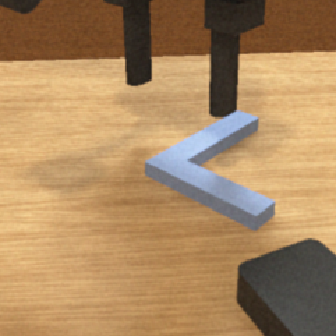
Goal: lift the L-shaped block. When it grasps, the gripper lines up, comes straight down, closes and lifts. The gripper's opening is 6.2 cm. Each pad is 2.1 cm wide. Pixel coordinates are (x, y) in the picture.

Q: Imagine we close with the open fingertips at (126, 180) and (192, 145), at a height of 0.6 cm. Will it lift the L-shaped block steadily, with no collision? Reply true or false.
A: false
